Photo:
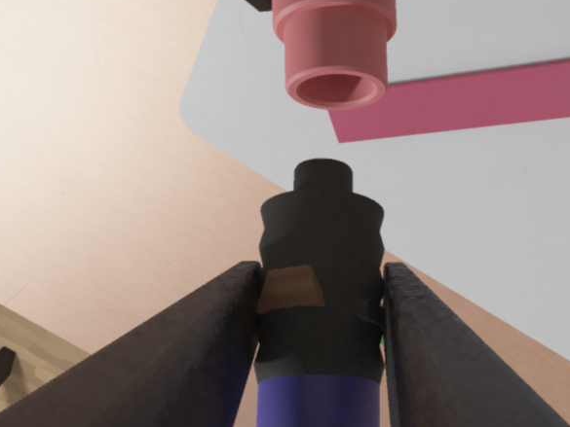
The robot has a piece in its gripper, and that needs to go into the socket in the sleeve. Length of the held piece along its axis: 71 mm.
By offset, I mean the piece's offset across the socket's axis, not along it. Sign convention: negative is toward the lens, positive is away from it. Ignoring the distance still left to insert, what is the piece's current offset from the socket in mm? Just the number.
24.7
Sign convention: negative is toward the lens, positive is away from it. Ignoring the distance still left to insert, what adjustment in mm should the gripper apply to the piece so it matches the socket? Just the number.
-24.7
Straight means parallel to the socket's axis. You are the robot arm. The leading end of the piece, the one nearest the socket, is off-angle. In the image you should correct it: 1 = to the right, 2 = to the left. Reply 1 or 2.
2
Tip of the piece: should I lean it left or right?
Left.
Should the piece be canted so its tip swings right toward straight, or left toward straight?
Left
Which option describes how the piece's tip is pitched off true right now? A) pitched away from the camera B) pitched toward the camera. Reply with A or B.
A
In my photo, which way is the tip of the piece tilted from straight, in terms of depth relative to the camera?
Away from the camera
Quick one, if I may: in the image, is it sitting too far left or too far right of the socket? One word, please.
left
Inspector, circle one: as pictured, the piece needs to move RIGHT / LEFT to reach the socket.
Right
